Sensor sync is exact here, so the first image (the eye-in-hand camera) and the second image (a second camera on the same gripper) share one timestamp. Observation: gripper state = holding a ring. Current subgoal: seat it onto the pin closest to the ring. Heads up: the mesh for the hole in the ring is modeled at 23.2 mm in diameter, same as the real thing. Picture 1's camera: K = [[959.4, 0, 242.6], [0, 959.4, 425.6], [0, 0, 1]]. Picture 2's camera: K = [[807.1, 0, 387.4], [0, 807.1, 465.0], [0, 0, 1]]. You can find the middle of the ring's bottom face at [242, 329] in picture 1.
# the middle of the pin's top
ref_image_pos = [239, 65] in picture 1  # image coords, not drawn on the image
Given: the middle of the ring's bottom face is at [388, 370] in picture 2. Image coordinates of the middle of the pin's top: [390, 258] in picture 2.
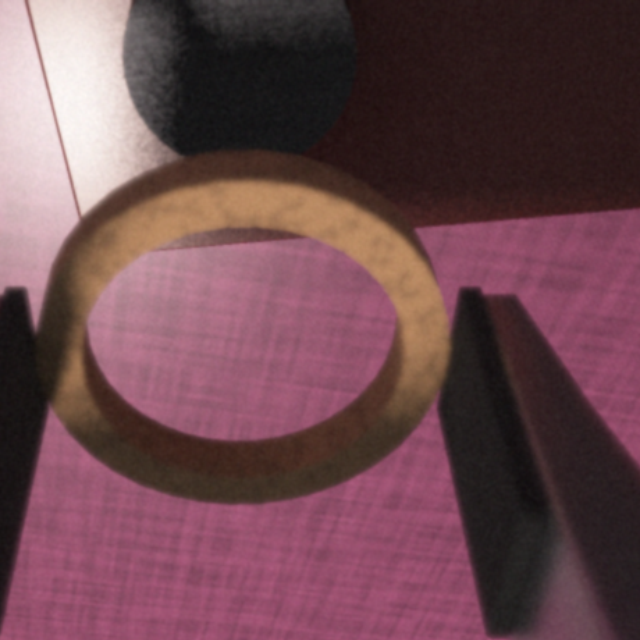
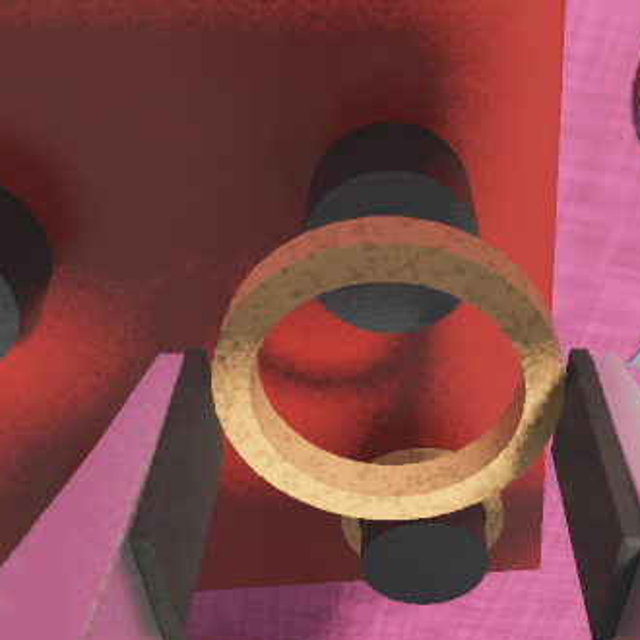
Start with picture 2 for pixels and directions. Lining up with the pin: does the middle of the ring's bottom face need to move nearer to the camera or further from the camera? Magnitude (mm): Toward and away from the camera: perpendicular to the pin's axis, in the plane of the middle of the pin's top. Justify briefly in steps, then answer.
Picture 2: leading end at [388, 370], pin at [390, 258]
Picture 1: leading end at [242, 329], pin at [239, 65]
Let g be the gap along the axis, d the offset away from picture 2's camera, and s the offset to the right in picture 2
s ≈ -0.2 mm
In picture 2 it looks 9.6 mm out along the axis: 0.49 g + 0.87 d = 9.6
In picture 1 it looks 18.6 mm out along the axis: 0.39 g - 0.92 d + 0.01 s = 18.6
Solving: g = 31.7 mm, d = -6.8 mm
=> 6.8 mm further
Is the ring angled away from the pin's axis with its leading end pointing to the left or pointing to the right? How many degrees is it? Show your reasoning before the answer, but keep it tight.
Leading end at [388, 370]
10 mm back along its center line: [385, 447]
If it were straight, that would be at [388, 447]
The difference has a component of 3.0 px to the left
At about 12.64 px/mm, that's 3.0 / 12.64 = 0.2 mm
Its back end leans asin(0.2 / 10) = 1° that way, so its leading end points to the right
=> 1 degree right
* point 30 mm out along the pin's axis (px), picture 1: [238, 238]
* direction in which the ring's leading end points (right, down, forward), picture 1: [-0.02, -0.68, 0.73]
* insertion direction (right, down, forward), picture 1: [0.00, -0.69, 0.73]
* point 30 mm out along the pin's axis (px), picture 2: [391, 415]
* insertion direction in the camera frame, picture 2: [0.00, -0.69, 0.73]
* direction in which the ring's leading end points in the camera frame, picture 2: [0.02, -0.69, 0.72]
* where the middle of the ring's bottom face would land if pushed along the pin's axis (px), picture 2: [388, 206]
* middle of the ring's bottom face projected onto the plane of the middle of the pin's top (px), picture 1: [242, 132]
